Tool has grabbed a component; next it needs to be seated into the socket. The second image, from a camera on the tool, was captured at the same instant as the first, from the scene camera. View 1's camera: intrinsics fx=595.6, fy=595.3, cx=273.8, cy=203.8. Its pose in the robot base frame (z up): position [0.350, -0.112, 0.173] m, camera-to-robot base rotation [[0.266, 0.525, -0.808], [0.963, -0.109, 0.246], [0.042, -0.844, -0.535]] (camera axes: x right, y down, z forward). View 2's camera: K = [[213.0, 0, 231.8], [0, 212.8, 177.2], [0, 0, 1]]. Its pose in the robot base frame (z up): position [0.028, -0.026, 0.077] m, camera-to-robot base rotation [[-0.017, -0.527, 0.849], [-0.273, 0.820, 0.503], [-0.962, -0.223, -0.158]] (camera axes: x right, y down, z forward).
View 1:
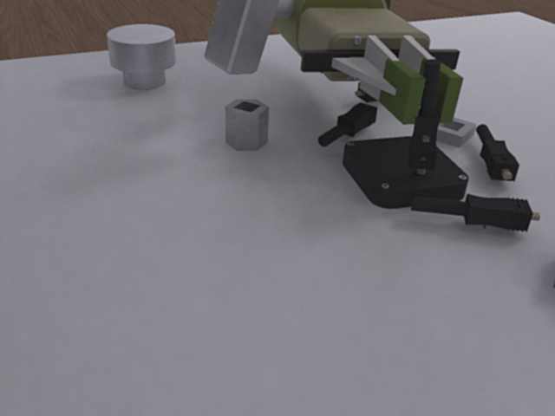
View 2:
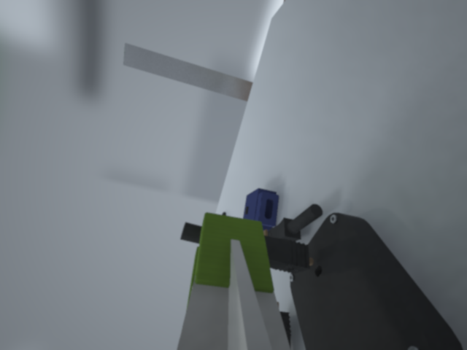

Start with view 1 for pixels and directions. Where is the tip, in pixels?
(420, 172)

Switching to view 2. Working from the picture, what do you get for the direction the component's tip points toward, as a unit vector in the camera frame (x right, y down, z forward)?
[0.94, 0.29, 0.20]

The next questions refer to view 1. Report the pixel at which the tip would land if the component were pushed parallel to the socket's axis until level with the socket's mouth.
(419, 177)

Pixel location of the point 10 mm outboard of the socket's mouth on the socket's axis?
(419, 157)

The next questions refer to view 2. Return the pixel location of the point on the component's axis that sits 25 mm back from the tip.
(264, 250)

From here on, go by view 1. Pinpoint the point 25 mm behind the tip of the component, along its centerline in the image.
(425, 132)

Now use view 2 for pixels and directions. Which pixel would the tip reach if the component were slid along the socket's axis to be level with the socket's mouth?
(315, 262)

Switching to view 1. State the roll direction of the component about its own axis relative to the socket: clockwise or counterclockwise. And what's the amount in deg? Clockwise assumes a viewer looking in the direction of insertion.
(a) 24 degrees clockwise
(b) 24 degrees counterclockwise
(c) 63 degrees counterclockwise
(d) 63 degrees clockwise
a

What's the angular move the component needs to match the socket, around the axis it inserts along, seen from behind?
24 degrees counterclockwise

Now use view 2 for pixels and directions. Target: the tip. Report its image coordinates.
(310, 261)

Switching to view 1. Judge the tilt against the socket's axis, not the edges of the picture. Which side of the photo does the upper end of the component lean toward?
The left.

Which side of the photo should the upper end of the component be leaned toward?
The right.

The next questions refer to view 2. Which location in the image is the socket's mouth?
(318, 270)

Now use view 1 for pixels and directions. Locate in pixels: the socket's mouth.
(416, 173)

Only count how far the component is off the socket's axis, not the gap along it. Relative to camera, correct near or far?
Far

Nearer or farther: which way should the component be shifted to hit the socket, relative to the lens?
Farther

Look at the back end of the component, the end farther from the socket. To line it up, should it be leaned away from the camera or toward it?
Away

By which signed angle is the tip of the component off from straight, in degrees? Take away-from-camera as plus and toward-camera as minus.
+3°

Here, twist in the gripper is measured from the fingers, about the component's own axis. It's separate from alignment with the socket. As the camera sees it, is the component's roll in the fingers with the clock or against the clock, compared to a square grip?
with the clock

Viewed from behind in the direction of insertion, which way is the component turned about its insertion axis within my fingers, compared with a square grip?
Clockwise

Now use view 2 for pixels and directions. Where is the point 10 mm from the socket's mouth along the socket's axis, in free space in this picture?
(299, 267)

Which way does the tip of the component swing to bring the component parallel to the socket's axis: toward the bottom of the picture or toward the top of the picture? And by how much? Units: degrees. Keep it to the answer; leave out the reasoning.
3 degrees up

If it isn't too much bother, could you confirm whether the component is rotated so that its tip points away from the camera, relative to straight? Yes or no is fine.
Yes

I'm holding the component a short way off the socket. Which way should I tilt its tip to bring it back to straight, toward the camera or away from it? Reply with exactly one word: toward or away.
toward

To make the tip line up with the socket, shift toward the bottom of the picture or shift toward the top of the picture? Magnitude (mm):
3.5 mm down
